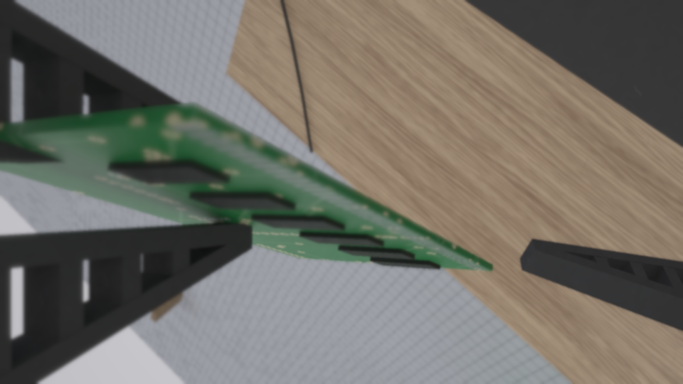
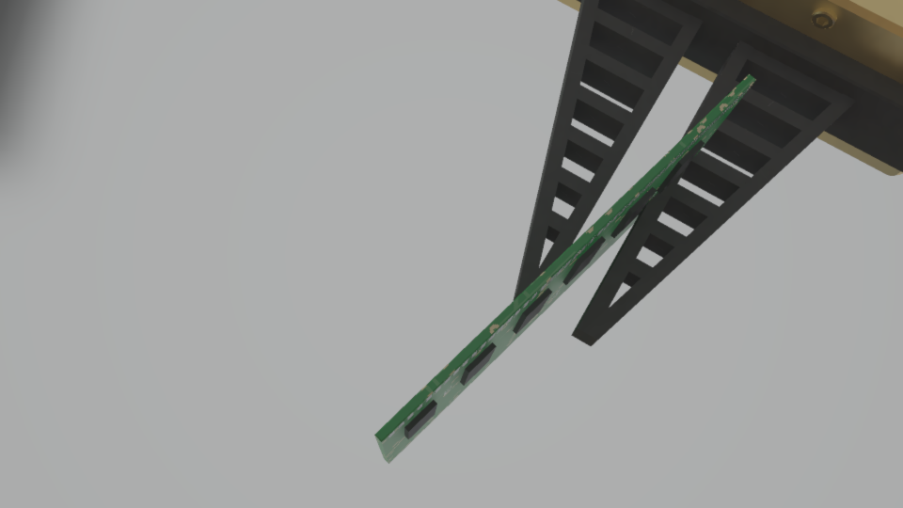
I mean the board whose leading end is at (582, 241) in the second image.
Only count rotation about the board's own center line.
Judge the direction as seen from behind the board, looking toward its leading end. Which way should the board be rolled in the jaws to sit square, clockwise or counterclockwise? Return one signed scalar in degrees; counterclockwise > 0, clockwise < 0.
-15
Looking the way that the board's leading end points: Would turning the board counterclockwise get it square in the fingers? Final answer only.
no
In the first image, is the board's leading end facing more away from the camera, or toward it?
toward
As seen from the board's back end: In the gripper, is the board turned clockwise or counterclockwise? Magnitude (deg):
counterclockwise, 15°
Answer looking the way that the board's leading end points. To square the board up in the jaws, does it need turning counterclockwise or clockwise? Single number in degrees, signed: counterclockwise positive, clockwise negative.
-15
